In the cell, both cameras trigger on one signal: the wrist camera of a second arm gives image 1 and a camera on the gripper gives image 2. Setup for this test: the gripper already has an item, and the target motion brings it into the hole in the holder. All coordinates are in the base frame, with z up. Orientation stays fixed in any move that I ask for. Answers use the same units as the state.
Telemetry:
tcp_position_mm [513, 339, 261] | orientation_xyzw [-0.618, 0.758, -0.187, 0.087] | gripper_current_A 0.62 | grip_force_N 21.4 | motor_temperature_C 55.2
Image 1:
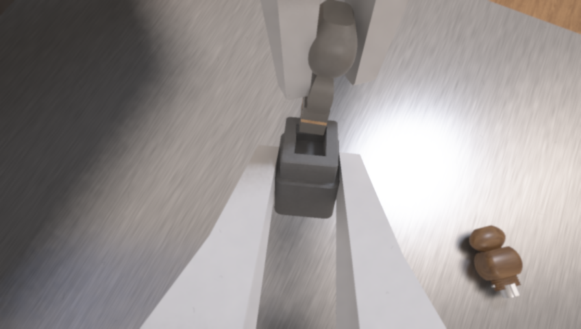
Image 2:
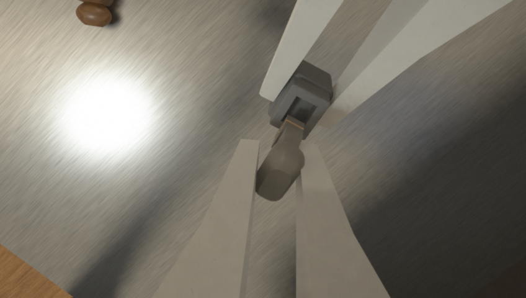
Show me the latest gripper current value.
0.62 A
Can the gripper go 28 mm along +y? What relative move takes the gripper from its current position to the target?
[0, 28, 0]
